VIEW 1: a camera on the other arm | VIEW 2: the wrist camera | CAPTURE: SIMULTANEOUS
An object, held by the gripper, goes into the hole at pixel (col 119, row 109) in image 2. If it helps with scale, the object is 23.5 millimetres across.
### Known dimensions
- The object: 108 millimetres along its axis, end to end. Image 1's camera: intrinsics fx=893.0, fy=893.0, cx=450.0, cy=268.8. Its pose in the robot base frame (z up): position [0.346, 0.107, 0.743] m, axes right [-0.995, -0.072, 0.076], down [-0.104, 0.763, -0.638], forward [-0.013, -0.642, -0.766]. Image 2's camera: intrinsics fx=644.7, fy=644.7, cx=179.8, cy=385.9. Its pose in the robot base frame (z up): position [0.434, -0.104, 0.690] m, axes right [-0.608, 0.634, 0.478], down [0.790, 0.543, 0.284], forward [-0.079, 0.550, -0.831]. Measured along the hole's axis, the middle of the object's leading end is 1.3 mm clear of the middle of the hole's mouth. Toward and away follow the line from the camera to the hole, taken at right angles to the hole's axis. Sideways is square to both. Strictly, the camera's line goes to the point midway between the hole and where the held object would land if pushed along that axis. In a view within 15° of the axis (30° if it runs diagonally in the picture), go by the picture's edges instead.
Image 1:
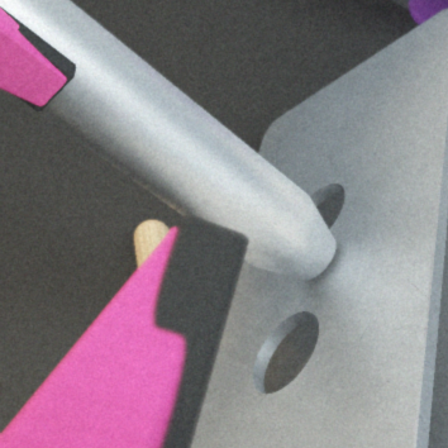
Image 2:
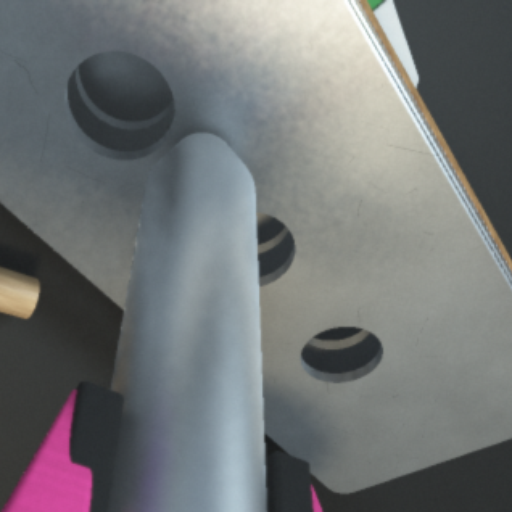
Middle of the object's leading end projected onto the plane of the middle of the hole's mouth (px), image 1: [320, 260]
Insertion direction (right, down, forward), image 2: [0.06, -0.75, 0.66]
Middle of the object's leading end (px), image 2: [202, 162]
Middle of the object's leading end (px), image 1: [317, 258]
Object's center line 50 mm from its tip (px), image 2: [192, 309]
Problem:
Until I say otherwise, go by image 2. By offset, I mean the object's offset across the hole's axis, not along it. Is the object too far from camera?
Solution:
Yes
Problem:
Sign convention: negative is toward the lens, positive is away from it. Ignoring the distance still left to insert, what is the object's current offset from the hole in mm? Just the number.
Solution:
7.9
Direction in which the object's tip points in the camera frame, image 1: [0.62, 0.53, 0.58]
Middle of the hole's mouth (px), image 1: [314, 216]
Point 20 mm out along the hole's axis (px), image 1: [263, 176]
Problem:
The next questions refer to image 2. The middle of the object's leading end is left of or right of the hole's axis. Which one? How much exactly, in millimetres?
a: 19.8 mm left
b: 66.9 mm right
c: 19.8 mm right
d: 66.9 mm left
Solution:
c
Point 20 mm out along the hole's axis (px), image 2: [107, 156]
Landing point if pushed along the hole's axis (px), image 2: [202, 159]
